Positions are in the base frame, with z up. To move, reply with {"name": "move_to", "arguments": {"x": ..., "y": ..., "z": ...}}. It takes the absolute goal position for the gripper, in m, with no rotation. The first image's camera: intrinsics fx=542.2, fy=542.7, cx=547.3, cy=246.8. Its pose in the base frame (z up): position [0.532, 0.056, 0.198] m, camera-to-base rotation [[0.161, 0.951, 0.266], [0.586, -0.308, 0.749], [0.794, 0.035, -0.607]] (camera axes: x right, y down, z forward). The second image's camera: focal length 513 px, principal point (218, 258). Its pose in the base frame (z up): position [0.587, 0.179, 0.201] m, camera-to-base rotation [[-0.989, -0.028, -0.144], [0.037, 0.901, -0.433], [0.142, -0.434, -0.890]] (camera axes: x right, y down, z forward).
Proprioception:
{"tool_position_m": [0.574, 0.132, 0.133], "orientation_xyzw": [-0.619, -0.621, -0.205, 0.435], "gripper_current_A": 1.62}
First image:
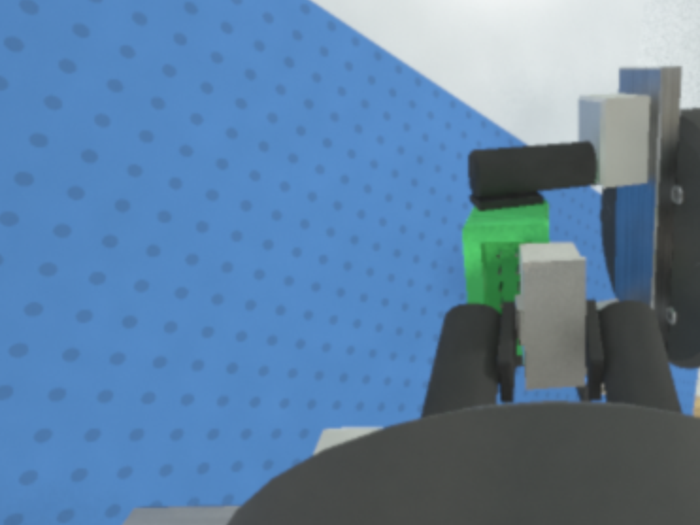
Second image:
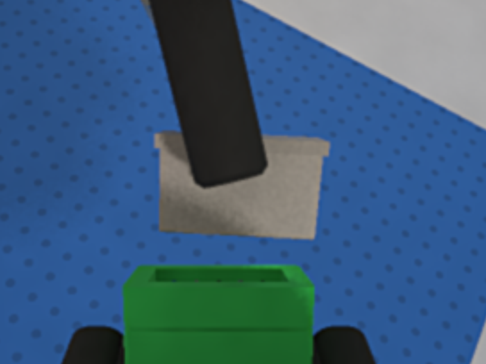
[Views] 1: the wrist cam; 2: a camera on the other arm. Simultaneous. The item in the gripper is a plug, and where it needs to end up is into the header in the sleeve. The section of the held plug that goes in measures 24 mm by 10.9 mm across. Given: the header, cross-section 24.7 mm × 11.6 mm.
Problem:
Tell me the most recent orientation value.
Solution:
[-0.619, -0.621, -0.205, 0.435]
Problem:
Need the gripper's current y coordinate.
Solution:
0.132
